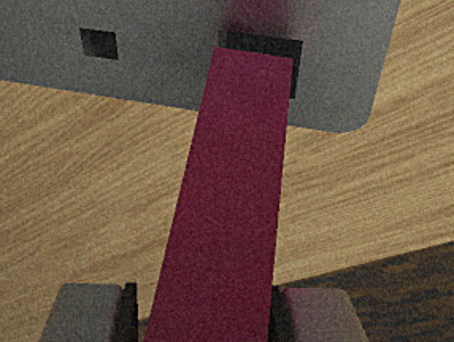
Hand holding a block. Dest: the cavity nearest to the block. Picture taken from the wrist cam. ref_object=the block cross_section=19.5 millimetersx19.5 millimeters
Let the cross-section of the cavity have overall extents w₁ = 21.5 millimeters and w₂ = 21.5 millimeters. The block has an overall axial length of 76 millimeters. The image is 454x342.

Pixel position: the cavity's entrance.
(257, 65)
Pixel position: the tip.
(251, 74)
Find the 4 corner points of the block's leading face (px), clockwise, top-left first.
(216, 46), (291, 58), (285, 101), (216, 89)
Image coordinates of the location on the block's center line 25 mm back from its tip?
(237, 164)
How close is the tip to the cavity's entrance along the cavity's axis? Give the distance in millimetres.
3.7 mm
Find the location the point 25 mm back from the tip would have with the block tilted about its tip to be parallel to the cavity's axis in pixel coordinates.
(241, 156)
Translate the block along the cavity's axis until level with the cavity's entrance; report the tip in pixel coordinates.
(253, 64)
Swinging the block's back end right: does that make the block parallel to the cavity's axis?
Yes
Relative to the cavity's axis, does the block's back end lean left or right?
Left
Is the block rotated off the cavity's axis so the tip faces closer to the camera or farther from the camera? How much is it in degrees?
8° closer
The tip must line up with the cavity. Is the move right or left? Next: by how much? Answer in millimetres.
1.3 mm right
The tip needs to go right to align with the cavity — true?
Yes
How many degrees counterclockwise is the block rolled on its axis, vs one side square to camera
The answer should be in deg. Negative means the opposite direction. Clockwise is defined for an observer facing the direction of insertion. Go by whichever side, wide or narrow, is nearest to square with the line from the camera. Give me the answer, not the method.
3
